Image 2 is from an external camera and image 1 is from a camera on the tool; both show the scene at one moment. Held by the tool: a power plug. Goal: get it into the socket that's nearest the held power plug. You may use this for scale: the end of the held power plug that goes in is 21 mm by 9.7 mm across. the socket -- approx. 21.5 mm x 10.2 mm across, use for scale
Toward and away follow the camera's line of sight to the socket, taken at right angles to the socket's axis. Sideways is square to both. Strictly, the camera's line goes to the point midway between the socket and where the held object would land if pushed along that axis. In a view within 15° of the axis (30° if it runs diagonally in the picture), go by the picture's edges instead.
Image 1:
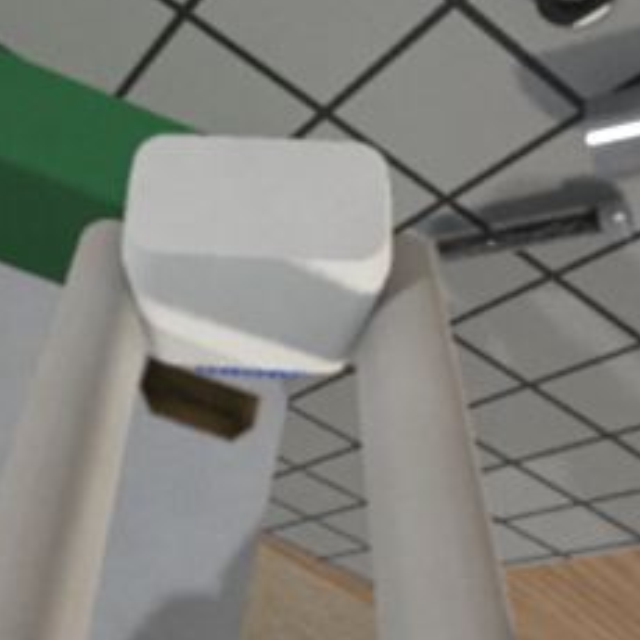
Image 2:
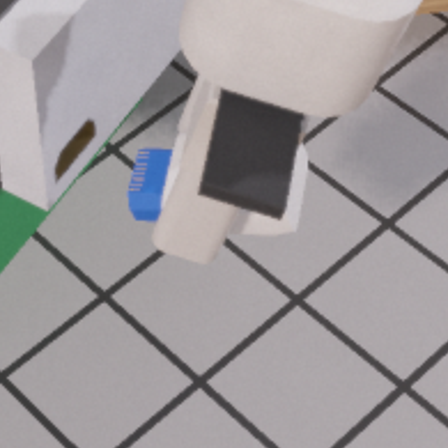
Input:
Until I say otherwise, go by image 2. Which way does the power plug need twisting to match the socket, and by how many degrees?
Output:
Clockwise, 11°
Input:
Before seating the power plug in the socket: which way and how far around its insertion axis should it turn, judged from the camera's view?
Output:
clockwise 11°
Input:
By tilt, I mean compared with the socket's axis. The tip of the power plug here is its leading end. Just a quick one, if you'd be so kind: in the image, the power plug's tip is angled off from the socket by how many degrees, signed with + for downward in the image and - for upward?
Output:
+22°
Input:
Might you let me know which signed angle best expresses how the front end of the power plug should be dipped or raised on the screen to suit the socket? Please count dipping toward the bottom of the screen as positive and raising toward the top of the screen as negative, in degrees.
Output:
-22°
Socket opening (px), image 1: (198, 401)
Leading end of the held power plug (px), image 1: (249, 346)
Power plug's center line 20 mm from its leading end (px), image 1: (251, 300)
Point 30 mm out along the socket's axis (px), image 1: (258, 322)
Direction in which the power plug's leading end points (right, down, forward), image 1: [0.04, 0.32, 0.95]
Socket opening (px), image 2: (75, 147)
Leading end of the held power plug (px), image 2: (137, 180)
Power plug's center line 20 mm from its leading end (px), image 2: (201, 182)
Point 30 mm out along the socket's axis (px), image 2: (160, 187)
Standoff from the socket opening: 23.0 mm
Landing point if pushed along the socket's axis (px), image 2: (72, 149)
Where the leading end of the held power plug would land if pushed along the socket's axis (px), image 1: (204, 403)
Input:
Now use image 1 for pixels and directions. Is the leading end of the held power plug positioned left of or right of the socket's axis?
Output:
Right
